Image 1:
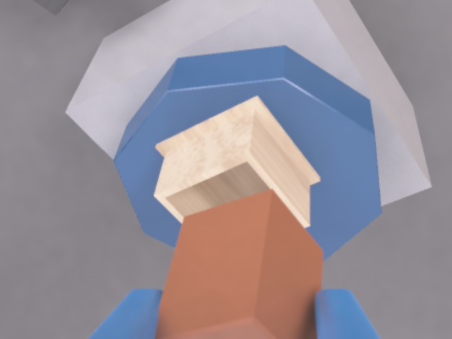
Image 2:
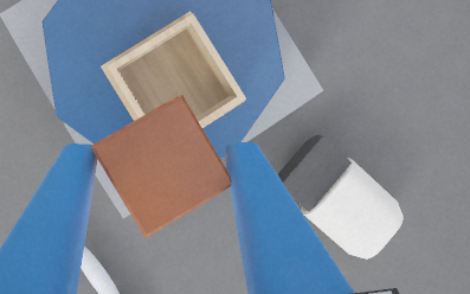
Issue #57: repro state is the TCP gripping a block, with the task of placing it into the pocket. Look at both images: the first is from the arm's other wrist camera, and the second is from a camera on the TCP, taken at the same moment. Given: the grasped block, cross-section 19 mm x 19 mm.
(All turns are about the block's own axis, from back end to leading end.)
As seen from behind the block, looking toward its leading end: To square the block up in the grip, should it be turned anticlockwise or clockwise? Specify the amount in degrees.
30 degrees clockwise

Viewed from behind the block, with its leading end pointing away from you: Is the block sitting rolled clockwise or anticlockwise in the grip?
anticlockwise

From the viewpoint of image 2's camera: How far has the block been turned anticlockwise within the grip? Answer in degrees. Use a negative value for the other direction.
+30
